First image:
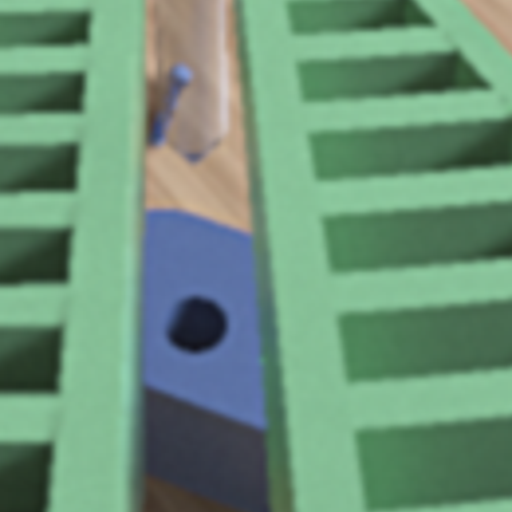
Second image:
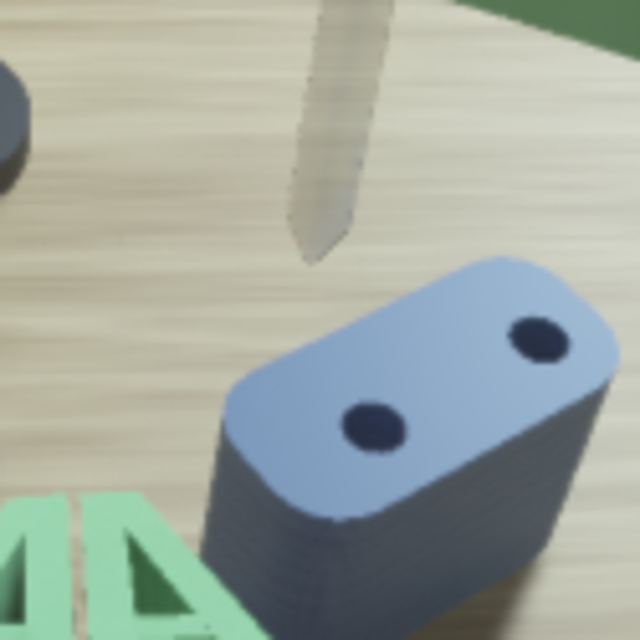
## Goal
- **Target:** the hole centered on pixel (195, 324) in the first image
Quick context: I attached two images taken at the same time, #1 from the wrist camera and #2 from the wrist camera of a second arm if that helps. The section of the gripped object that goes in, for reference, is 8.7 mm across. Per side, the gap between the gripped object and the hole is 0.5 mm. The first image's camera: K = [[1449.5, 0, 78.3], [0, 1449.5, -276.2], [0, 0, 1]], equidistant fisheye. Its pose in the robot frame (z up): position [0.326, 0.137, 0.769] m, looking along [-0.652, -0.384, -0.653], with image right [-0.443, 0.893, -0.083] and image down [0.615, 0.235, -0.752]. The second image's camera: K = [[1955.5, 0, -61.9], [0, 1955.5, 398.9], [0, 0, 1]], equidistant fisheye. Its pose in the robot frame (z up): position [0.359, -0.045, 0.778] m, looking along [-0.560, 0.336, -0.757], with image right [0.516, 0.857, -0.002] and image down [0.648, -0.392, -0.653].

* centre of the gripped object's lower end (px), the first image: (195, 157)
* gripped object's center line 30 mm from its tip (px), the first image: (189, 30)
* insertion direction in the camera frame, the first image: [0.08, 0.75, 0.65]
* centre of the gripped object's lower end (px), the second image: (310, 259)
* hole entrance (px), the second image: (374, 427)
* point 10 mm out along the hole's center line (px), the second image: (386, 380)
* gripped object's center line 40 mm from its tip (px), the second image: (353, 23)
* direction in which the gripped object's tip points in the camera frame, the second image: [0.00, 0.65, 0.76]
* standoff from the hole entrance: 25 mm
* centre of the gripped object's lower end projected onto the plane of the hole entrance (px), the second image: (286, 381)
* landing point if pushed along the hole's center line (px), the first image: (198, 240)
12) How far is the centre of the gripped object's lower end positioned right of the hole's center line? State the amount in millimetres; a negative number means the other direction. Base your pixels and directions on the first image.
1
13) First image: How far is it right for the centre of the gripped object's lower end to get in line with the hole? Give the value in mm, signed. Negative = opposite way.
-1
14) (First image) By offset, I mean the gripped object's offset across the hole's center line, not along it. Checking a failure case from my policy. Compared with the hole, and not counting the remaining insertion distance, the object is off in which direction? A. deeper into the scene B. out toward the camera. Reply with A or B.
A
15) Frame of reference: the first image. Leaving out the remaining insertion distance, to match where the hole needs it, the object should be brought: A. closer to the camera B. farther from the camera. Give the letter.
A
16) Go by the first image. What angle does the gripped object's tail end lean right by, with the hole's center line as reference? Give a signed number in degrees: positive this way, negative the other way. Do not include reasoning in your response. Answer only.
0.0
